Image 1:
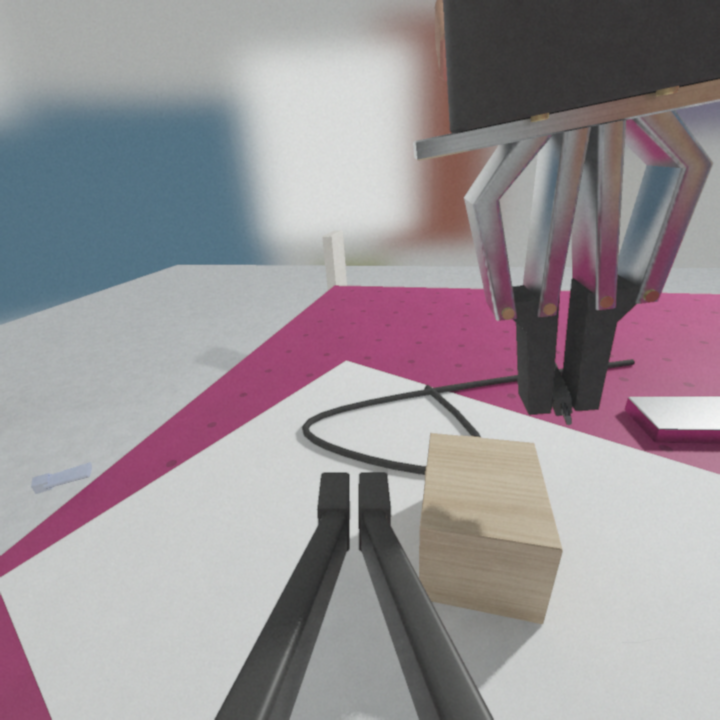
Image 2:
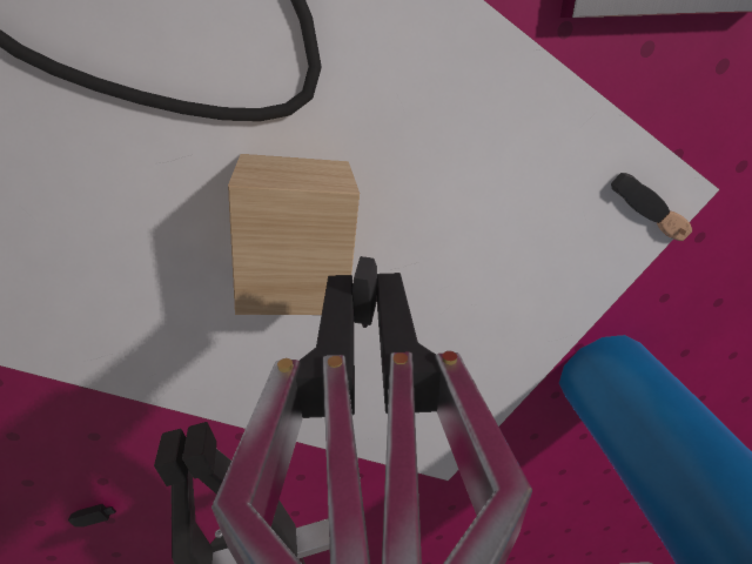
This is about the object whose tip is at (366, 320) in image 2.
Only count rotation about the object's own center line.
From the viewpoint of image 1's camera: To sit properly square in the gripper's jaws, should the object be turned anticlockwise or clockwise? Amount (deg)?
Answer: Clockwise, 13.8°
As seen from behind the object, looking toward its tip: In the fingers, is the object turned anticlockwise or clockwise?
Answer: Clockwise
